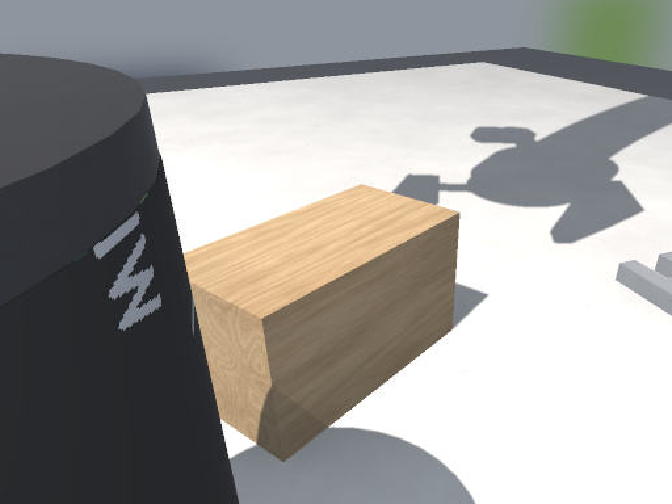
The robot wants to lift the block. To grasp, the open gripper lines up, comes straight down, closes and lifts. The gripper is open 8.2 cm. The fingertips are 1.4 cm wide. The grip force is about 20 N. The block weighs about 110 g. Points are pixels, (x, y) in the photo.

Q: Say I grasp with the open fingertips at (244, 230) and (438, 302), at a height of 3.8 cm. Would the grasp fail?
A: No.
